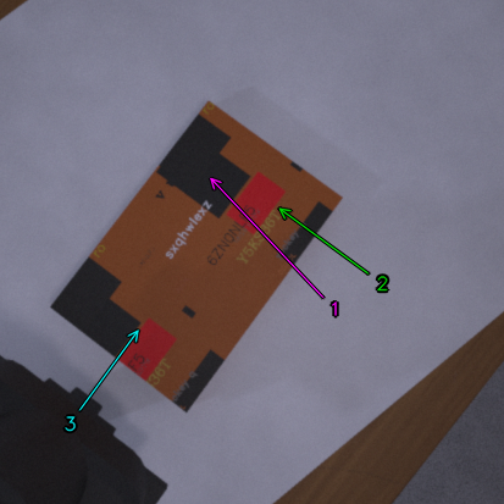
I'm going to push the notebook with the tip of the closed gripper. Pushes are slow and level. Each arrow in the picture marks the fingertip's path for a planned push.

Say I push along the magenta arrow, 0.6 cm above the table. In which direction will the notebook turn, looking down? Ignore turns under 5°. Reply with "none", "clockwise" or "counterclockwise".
counterclockwise
